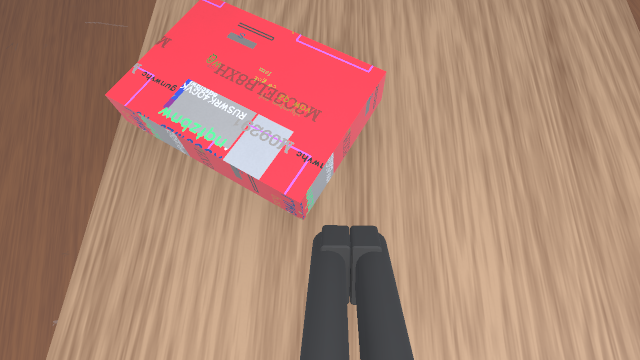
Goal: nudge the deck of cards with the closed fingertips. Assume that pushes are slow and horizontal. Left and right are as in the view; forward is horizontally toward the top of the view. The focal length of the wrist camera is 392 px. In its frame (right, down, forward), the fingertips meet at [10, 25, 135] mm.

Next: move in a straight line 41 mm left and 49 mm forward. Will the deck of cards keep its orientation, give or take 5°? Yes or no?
No
